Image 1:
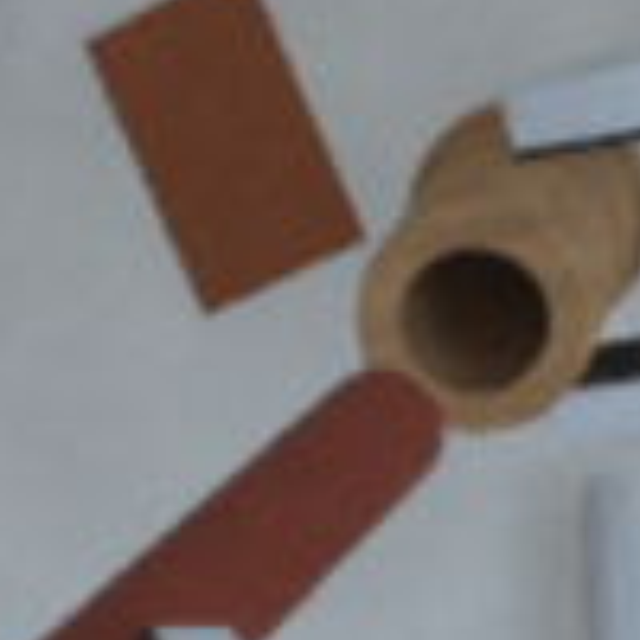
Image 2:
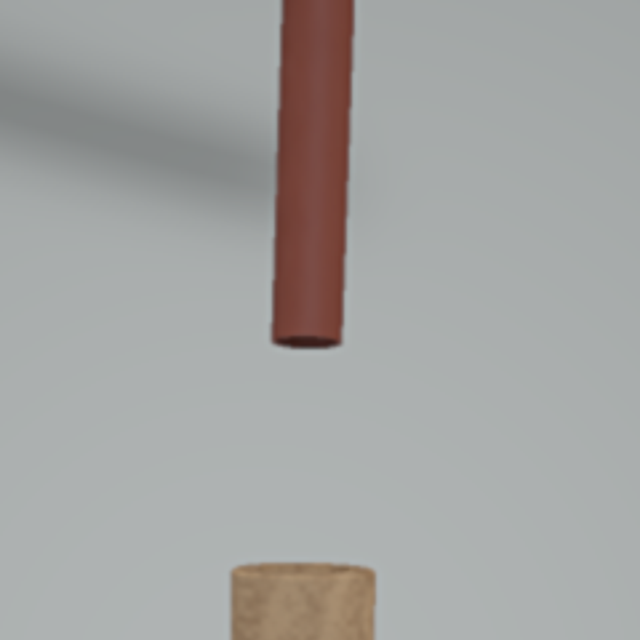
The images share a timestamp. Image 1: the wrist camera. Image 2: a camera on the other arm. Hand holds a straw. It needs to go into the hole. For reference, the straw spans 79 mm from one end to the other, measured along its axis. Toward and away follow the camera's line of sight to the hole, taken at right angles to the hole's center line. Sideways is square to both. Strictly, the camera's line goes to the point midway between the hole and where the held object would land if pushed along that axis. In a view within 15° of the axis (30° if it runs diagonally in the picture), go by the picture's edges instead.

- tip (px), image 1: (382, 429)
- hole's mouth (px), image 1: (473, 321)
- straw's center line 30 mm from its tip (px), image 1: (230, 572)
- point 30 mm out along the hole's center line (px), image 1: (405, 443)
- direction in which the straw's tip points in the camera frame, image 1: [0.44, -0.37, 0.82]
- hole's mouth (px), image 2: (303, 568)
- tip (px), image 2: (306, 342)
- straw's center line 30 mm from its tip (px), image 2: (315, 80)
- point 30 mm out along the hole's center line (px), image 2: (307, 312)
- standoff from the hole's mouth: 26.8 mm
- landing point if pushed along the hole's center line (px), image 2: (303, 567)
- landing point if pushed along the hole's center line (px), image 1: (445, 322)

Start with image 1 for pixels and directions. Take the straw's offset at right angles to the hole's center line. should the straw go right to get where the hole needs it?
yes

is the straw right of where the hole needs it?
no

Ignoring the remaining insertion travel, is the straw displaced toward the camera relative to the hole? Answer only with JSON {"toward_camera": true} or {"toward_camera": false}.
{"toward_camera": false}

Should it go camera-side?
Yes.

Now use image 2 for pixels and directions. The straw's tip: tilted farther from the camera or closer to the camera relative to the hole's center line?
closer

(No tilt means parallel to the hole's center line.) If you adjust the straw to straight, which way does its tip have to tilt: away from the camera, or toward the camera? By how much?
Away from the camera, 7 degrees
